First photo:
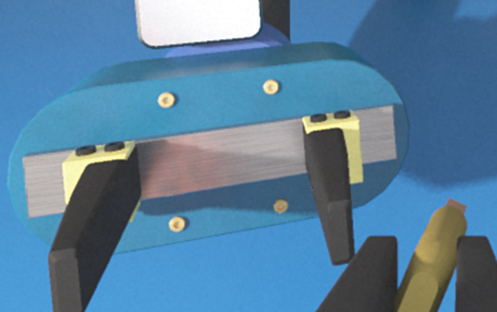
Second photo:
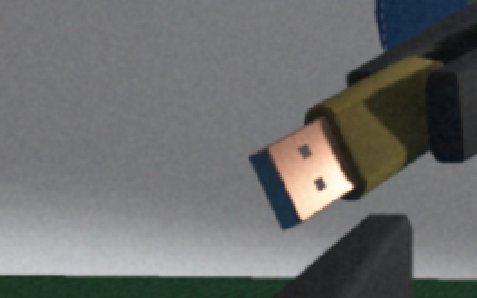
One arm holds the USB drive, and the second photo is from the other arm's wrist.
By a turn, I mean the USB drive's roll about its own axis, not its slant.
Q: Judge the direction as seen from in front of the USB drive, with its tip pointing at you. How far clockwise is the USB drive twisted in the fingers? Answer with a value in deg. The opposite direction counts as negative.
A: -23

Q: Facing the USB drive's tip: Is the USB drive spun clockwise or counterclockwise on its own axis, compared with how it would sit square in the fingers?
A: Counterclockwise

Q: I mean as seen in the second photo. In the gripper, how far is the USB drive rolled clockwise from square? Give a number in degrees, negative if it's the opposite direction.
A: -23

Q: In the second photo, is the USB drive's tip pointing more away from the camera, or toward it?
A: Toward

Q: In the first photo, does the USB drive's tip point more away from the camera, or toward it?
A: Away

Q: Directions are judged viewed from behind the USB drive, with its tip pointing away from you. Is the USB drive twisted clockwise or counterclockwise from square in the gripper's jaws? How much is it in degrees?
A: 23 degrees clockwise
